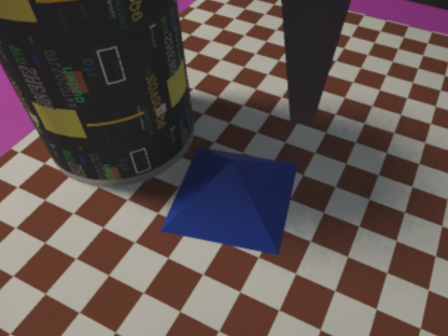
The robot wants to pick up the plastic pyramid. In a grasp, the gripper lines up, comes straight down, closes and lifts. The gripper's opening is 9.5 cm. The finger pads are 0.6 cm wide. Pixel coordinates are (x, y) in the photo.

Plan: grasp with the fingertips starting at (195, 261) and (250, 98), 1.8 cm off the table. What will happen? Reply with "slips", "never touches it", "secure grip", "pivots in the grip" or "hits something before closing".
slips
